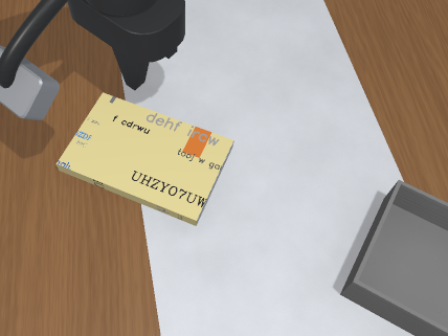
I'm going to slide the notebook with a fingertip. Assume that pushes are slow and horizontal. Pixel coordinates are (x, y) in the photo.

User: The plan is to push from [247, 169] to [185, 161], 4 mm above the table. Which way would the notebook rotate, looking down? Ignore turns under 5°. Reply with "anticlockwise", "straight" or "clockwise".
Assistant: straight
